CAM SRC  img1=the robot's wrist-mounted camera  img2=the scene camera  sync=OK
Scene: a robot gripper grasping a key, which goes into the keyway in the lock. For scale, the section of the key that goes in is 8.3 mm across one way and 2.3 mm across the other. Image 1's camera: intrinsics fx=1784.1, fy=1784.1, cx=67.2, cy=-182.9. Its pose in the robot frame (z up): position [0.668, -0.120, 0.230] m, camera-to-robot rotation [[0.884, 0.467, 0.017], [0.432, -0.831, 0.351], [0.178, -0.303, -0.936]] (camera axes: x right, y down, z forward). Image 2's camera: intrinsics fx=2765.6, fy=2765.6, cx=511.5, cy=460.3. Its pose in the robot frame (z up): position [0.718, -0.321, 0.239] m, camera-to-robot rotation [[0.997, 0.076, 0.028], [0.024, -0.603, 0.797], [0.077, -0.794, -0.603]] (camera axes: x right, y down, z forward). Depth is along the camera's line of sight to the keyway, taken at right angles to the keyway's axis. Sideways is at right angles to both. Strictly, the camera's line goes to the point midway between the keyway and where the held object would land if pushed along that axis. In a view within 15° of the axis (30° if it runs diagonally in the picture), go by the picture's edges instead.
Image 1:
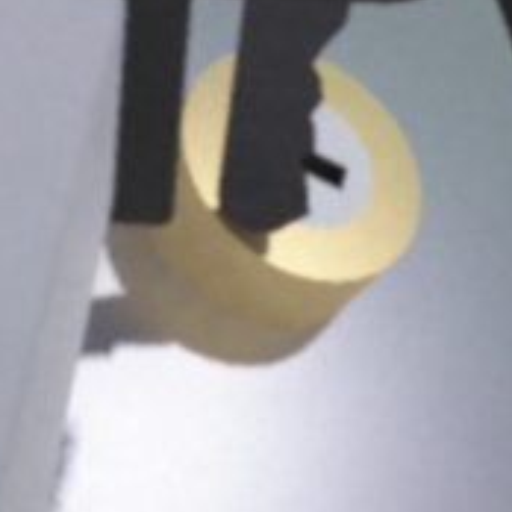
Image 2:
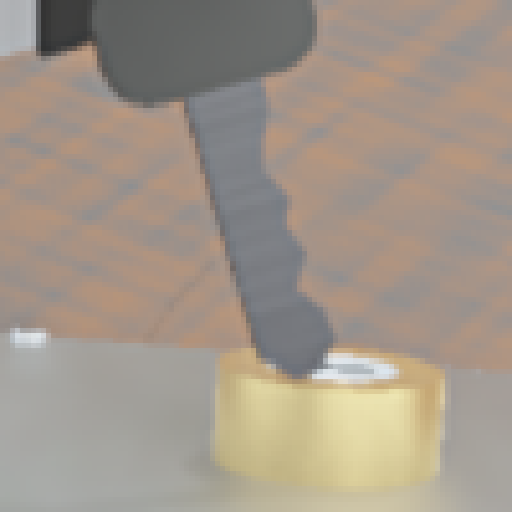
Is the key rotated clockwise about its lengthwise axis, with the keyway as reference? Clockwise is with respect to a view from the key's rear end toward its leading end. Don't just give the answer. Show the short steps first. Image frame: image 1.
Across its leading end, its midline runs from (246, 220) to (274, 222)
Matched to the keyway, that would run from (246, 217) to (273, 225)
So it's rolled about 15° counterclockwise
Answer: no
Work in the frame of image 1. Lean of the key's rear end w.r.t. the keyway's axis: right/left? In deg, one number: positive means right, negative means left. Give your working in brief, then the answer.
Leading end at (260, 221)
20 mm back along its center line: (284, 75)
If it were straight, that would be at (361, 109)
The difference has a component of 79.9 px left
At about 12.35 px/mm, that's 79.9 / 12.35 = 6.5 mm
Its rear end leans asin(6.5 / 20) = 19° that way, so its leading end points right
Answer: -19
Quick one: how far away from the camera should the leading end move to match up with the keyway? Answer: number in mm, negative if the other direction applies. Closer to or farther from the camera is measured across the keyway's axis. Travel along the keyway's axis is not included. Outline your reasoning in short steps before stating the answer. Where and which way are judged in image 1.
Image 1: leading end at (260, 221), keyway at (303, 158)
Image 2: leading end at (305, 375), keyway at (332, 367)
Let g be the gap along the axis, d the offset away from image 1's camera, and s the offset to the right in image 1
s ≈ 0.9 mm
In image 1 it looks -6.8 mm out along the axis: 0.65 g + 0.76 d = -6.8
In image 2 it looks -1.0 mm out along the axis: 0.98 g + 0.17 d - 0.07 s = -1.0
Solving: g = 0.7 mm, d = -9.5 mm
Answer: 9.5
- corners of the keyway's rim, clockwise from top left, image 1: (265, 125), (347, 168), (341, 192), (258, 148)
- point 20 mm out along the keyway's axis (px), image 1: (404, 45)
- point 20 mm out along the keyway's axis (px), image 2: (344, 182)
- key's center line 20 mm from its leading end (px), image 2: (251, 190)
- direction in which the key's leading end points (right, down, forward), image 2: [0.26, 0.95, 0.19]
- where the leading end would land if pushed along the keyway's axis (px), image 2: (304, 381)
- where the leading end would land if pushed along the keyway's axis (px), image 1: (257, 225)
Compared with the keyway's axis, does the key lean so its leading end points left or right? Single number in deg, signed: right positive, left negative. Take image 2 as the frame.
20
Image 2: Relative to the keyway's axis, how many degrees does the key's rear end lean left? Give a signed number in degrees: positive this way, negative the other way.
20
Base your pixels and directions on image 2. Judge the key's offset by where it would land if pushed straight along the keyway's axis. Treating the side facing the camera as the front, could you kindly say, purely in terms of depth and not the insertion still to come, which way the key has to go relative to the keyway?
Toward the back
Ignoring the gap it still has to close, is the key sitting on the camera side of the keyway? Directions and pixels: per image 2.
Yes
